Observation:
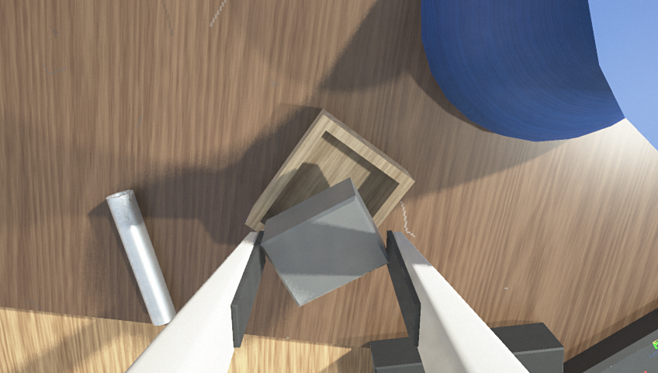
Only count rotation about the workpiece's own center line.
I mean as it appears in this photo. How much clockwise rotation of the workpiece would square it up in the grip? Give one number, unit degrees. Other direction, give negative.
+27.8
